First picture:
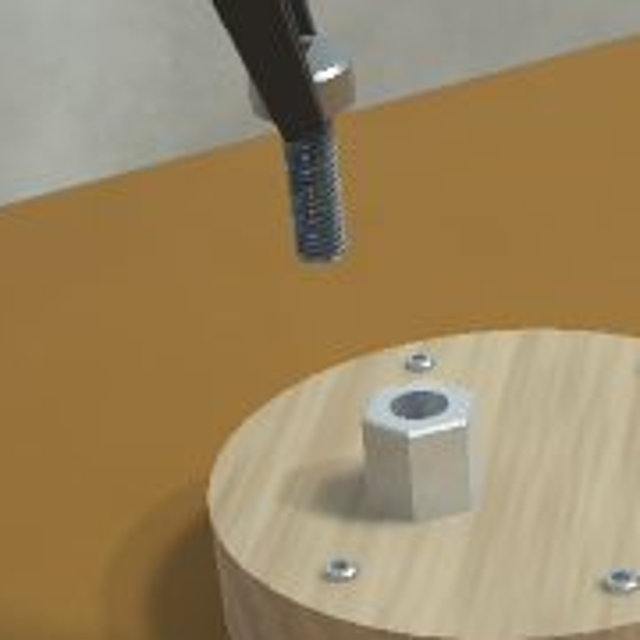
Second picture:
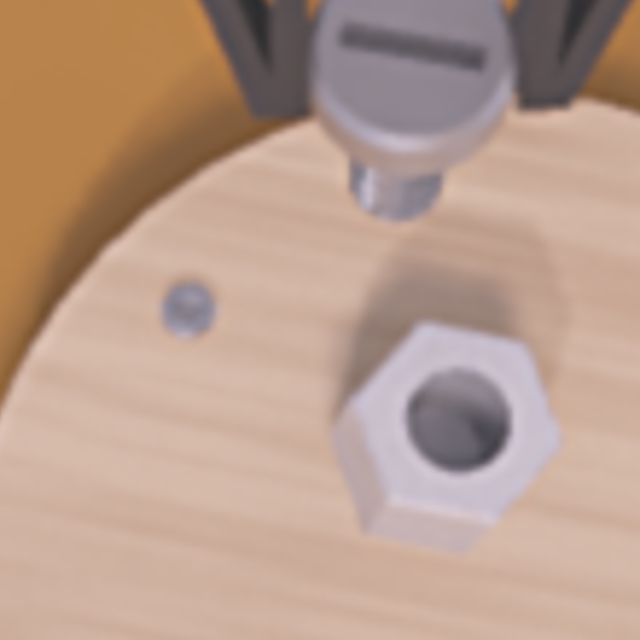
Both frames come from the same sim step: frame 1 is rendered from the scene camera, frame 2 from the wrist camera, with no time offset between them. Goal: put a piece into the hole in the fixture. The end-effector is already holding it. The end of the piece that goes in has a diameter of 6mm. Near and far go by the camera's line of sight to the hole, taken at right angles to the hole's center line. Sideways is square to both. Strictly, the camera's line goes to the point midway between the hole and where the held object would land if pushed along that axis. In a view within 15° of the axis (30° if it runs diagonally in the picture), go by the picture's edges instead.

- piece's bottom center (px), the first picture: (321, 252)
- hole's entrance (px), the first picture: (418, 404)
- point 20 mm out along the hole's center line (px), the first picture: (408, 253)
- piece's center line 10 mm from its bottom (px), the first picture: (311, 170)
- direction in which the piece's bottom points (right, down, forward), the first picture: [0.09, 0.73, 0.68]
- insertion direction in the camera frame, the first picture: [0.08, 0.80, 0.60]
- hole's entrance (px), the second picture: (459, 420)
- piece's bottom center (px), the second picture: (396, 178)
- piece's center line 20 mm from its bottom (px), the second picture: (410, 65)
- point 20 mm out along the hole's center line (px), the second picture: (511, 352)
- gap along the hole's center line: 24.2 mm
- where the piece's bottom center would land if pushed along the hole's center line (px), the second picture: (348, 282)
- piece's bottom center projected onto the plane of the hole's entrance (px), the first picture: (340, 440)
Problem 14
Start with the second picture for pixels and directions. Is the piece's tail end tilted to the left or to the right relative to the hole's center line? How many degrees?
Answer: left, 5°
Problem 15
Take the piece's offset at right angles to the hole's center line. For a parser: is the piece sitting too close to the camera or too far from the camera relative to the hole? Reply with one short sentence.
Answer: It is too far from the camera.
